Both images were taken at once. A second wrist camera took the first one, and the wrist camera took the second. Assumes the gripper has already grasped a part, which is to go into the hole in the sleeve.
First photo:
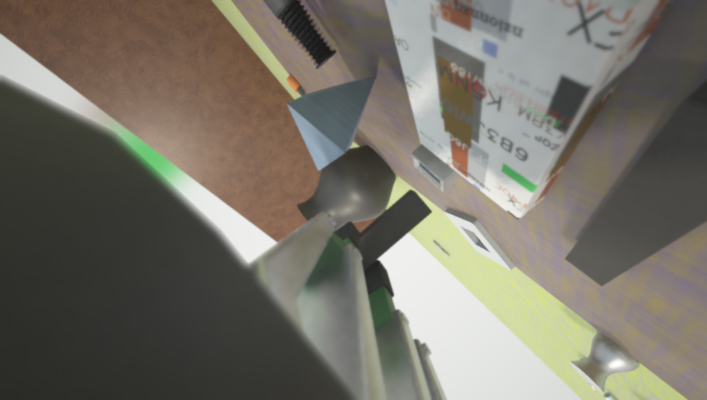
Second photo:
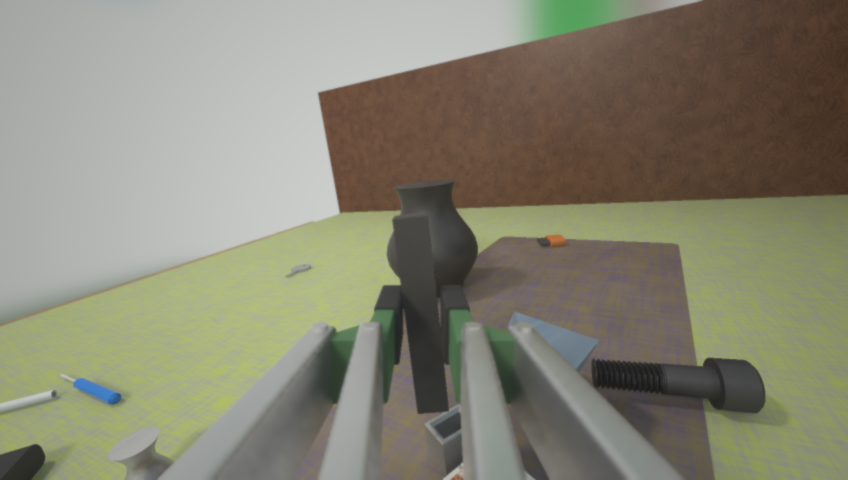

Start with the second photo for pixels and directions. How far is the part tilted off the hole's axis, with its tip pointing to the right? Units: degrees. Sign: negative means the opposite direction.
0
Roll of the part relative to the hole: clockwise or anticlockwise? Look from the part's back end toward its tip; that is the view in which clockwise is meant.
clockwise
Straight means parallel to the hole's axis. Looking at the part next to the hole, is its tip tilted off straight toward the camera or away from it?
Its tip is tilted off toward the camera.
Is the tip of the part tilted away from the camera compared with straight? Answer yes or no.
no
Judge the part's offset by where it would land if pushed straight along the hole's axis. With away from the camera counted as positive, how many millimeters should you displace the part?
2 mm
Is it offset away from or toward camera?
Toward
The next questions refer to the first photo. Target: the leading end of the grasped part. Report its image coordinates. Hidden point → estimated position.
[421, 200]
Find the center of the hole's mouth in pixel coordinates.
[427, 173]
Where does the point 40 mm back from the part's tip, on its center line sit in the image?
[361, 251]
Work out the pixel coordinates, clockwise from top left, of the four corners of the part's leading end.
[411, 189], [415, 191], [431, 210], [427, 208]
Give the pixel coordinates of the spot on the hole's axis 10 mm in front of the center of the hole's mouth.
[412, 186]
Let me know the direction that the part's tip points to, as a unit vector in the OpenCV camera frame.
[0.75, -0.66, -0.06]
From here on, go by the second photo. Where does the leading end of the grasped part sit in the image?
[433, 407]
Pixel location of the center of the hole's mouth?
[451, 422]
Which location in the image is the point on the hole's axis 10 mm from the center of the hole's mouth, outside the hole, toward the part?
[449, 404]
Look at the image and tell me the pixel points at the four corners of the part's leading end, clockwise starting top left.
[419, 403], [447, 401], [448, 411], [418, 414]
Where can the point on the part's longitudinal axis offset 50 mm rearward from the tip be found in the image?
[421, 305]
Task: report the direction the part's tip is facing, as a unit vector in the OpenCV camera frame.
[0.11, 0.97, 0.22]
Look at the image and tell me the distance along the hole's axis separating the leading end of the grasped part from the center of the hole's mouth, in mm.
11 mm
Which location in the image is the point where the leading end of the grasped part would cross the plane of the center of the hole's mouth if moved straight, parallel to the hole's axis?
[435, 428]
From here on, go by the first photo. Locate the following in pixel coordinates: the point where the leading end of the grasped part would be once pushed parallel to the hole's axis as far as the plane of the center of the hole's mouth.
[438, 184]
